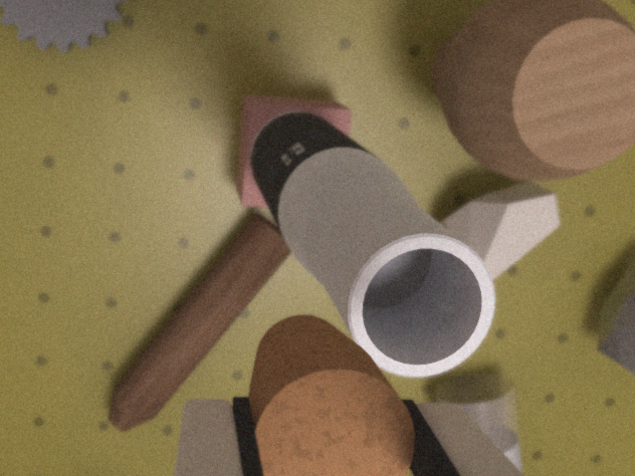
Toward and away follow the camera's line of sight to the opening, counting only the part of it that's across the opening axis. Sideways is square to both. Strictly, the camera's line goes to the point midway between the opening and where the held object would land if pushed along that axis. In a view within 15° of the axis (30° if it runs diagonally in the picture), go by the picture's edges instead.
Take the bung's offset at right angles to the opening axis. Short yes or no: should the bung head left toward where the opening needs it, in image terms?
No
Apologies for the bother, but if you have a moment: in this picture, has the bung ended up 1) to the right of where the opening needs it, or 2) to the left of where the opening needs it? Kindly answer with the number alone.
2
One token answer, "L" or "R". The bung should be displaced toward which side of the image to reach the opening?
R
